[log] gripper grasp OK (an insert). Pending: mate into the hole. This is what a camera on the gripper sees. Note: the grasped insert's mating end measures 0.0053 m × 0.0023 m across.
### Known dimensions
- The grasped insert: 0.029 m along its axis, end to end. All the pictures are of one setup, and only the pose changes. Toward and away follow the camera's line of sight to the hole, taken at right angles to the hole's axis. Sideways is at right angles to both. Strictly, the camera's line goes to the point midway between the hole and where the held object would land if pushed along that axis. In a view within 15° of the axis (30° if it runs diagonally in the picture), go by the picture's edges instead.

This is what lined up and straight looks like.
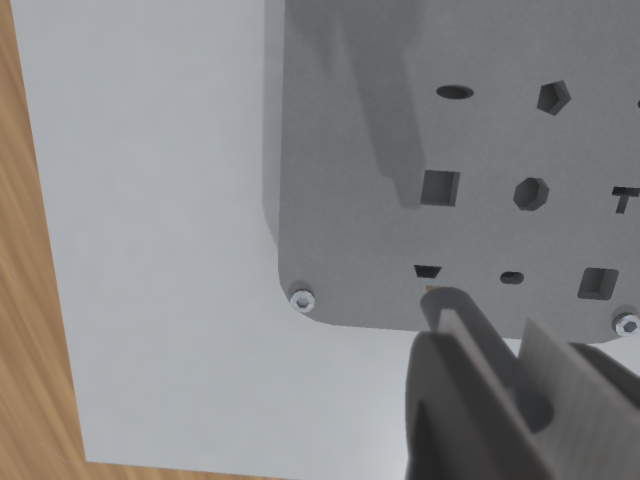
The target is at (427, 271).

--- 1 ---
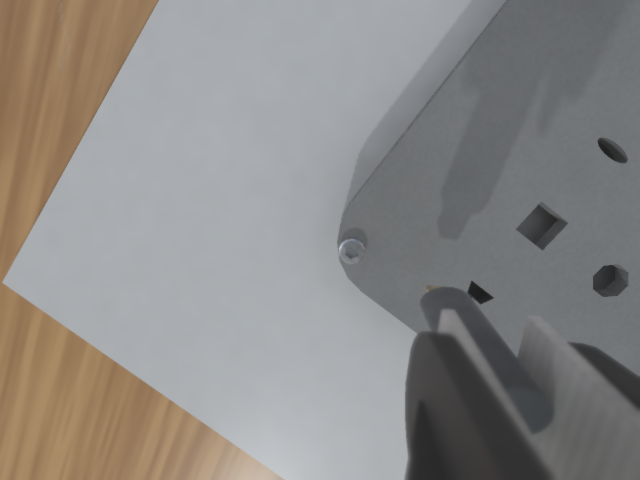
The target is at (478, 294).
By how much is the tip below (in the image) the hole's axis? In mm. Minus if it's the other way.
-2.5
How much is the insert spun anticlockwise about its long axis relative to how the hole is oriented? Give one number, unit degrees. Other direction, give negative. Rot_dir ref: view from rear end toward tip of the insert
33
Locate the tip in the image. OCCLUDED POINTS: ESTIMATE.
(439, 292)
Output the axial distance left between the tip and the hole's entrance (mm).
6.3 mm

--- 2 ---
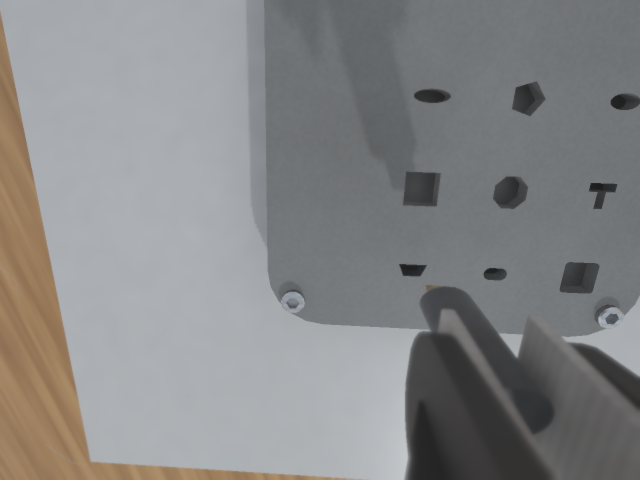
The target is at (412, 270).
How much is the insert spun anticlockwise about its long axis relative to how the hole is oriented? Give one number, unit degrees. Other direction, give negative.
-2
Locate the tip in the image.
(438, 291)
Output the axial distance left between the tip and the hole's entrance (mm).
11.3 mm

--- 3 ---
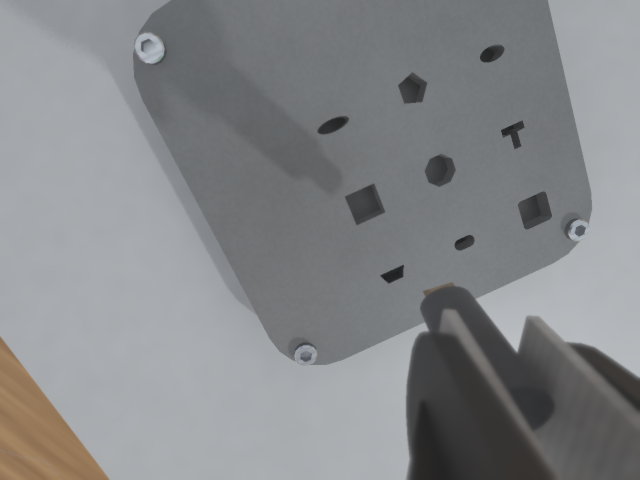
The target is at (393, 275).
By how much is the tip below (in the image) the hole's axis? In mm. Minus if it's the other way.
-1.9
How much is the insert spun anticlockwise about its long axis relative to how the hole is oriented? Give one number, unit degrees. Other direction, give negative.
-3
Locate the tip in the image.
(438, 292)
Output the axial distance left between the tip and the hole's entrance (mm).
14.9 mm

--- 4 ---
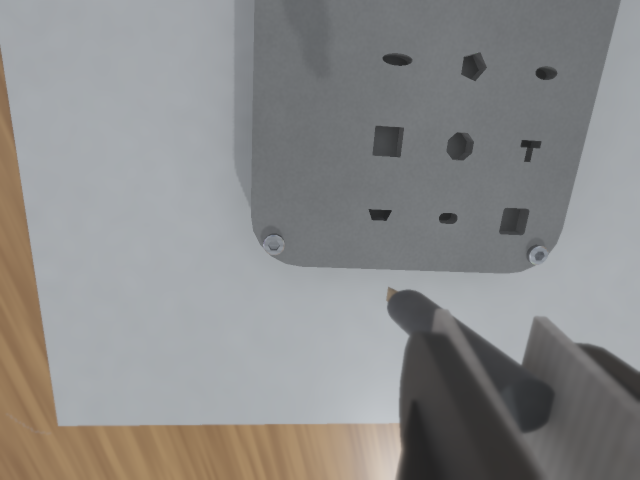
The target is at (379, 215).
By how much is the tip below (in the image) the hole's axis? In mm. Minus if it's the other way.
8.8
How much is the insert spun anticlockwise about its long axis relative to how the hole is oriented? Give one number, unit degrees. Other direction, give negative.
-25
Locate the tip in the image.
(396, 297)
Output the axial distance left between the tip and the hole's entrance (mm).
26.0 mm

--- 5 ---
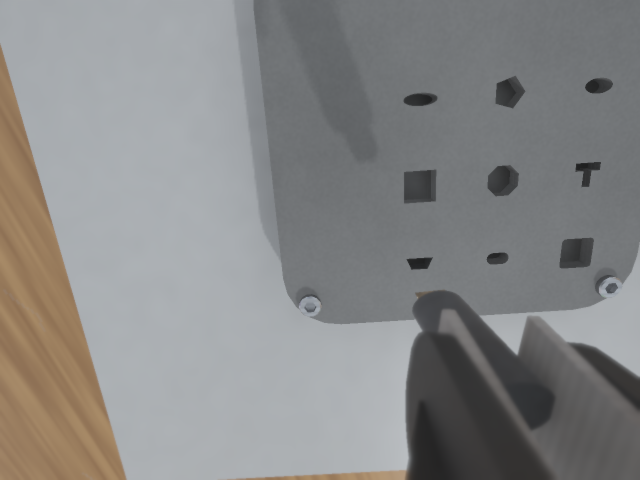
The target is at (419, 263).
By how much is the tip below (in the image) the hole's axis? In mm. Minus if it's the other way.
0.3
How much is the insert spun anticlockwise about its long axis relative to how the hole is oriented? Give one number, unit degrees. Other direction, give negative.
2
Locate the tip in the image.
(429, 296)
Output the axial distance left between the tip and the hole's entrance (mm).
15.8 mm

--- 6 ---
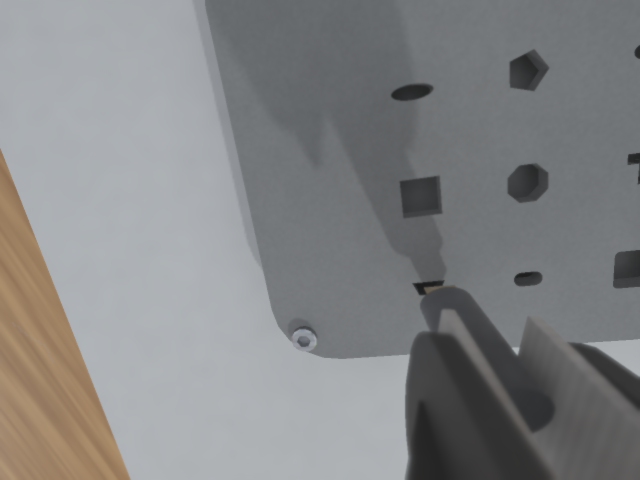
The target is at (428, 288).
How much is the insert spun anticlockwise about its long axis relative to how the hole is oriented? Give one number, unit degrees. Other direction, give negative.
-2
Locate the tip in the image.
(439, 292)
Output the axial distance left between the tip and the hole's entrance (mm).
1.6 mm

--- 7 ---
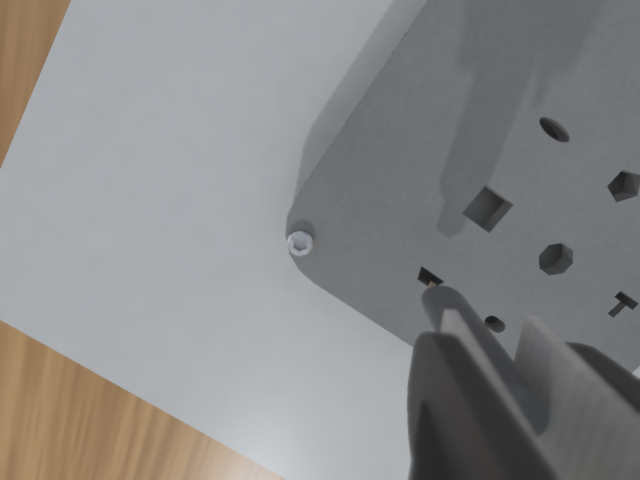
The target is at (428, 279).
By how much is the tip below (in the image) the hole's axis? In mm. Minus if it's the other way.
0.0
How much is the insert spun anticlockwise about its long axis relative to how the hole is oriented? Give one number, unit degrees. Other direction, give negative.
0
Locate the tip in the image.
(437, 293)
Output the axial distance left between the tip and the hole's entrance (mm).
6.6 mm
